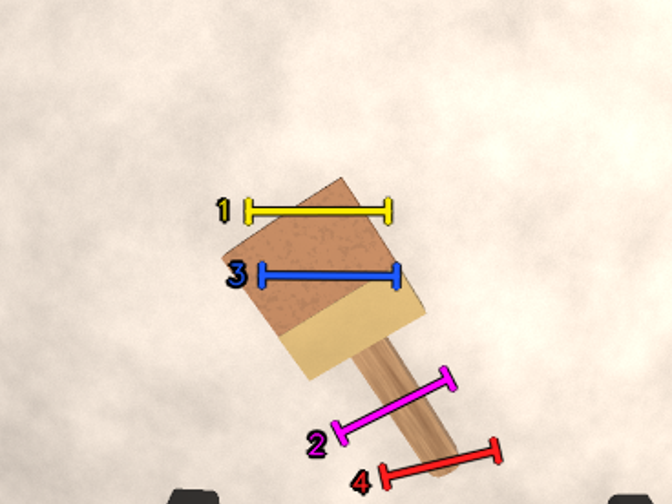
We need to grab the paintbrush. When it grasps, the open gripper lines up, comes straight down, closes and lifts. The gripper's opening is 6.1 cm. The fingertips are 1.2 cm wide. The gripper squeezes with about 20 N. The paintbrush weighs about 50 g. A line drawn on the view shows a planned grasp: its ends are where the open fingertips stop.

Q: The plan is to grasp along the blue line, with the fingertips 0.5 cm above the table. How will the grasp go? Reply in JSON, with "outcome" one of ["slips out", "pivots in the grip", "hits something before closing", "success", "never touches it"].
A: {"outcome": "hits something before closing"}
